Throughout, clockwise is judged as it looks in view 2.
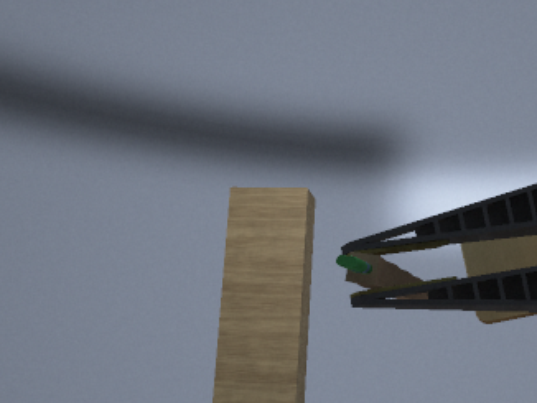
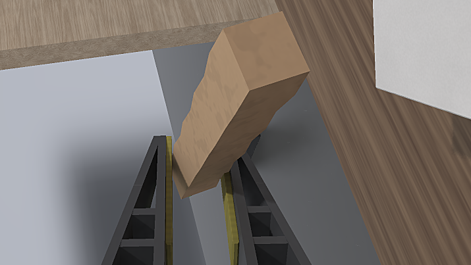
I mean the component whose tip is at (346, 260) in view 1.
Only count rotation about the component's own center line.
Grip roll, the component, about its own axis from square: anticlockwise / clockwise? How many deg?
anticlockwise, 19 deg
